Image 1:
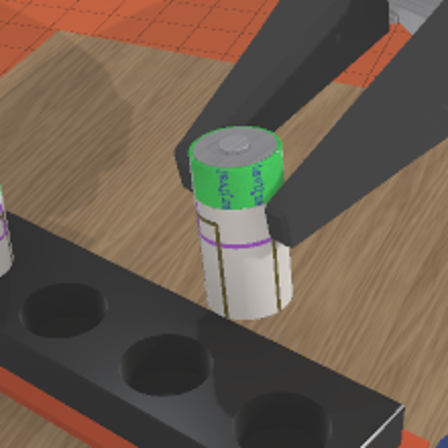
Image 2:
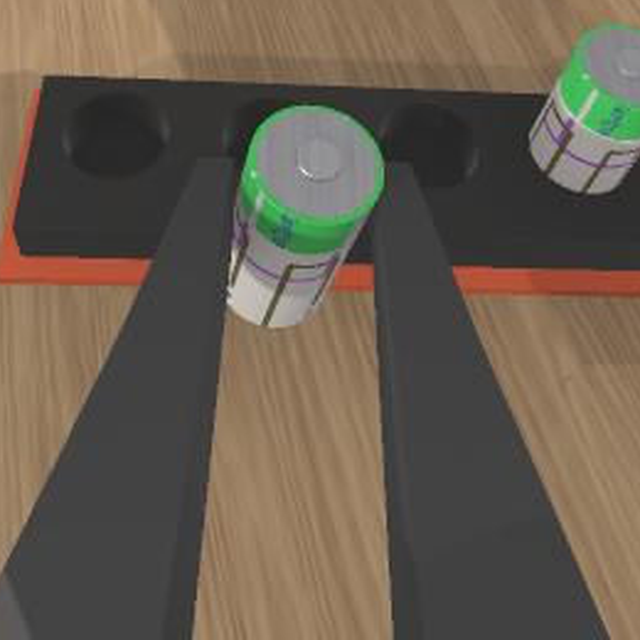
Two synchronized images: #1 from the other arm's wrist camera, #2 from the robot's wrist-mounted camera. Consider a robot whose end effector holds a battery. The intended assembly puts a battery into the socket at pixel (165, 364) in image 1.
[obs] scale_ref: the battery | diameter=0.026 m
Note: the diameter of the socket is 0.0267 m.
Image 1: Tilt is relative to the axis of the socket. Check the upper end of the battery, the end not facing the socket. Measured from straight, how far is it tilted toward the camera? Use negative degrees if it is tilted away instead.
-4°
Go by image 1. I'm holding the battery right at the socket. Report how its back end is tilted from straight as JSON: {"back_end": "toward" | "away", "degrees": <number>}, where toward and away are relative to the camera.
{"back_end": "away", "degrees": 4}
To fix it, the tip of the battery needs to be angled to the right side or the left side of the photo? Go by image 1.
It needs to be angled to the left side.
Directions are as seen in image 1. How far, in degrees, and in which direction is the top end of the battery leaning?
4° to the left
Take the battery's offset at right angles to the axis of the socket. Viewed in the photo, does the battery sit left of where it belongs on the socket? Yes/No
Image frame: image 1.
No
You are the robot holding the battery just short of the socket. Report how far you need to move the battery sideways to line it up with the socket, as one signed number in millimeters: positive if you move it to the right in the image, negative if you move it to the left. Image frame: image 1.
-25.3 mm
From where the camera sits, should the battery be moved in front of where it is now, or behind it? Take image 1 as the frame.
in front
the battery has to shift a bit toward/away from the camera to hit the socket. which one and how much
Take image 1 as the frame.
toward, 28.0 mm
